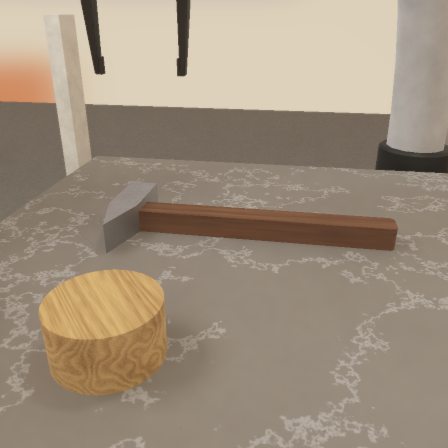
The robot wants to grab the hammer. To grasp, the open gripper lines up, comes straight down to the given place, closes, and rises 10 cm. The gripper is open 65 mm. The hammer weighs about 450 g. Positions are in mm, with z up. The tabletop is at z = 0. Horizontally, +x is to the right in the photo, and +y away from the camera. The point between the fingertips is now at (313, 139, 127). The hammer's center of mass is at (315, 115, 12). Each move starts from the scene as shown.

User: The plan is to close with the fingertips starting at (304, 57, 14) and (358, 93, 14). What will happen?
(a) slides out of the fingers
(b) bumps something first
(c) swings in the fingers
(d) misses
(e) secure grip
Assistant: b

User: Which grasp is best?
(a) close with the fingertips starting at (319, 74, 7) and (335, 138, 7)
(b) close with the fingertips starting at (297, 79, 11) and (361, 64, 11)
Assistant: (a)

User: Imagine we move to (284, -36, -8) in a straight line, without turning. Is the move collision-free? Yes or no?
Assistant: No

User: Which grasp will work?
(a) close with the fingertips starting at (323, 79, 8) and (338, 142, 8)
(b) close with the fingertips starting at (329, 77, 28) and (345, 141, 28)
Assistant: (a)

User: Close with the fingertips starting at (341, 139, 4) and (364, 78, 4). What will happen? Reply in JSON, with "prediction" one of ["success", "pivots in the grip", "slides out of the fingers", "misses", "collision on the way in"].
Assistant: {"prediction": "pivots in the grip"}
